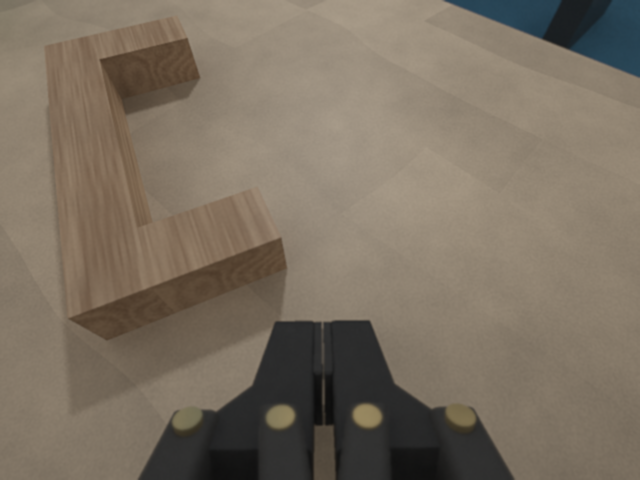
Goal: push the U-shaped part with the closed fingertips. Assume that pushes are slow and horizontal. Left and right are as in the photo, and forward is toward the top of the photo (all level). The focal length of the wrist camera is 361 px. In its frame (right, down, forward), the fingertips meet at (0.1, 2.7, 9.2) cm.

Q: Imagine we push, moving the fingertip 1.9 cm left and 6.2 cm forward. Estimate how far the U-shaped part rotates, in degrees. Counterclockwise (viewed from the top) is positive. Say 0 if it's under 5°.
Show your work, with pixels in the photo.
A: The push goes from (322, 345) to (266, 165).
In the photo, it goes mostly up.
The center of mass is at (127, 149). Projected to the push's height, it's at (120, 138).
The push's line passes right of the center of mass.
Pushing up, right of the center of mass, turns it counterclockwise.
Answer: 14
